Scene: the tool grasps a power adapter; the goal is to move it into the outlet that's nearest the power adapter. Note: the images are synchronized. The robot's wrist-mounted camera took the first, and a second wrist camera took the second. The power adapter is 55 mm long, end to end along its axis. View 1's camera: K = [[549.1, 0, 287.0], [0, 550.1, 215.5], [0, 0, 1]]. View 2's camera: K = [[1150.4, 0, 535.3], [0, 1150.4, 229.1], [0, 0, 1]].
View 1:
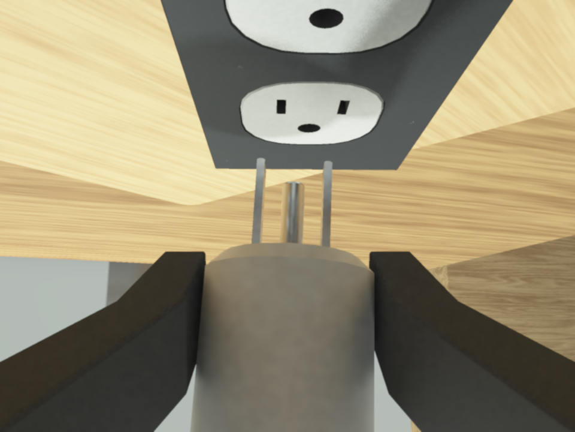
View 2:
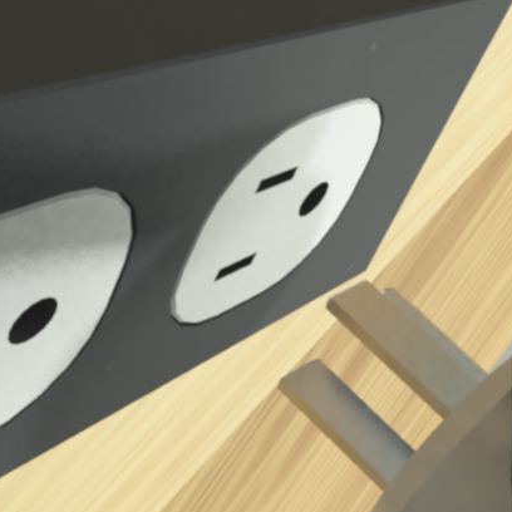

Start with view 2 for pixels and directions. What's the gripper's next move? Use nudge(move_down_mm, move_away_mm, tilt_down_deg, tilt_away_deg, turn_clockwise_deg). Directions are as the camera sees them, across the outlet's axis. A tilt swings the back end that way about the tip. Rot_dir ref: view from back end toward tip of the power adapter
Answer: nudge(-4.6, 0.0, -4, 1, 1)
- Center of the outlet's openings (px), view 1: (310, 117)
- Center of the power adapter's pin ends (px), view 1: (294, 174)
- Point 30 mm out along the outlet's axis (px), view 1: (312, 256)
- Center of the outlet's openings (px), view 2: (283, 212)
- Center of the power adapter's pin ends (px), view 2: (348, 316)
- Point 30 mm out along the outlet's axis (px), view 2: (487, 375)
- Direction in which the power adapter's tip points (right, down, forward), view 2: [-0.74, -0.65, 0.20]
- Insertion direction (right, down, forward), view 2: [-0.78, -0.60, 0.18]
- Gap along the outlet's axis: 13.6 mm
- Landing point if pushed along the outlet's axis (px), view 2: (257, 242)
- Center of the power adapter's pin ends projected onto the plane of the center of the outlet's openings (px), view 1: (293, 112)
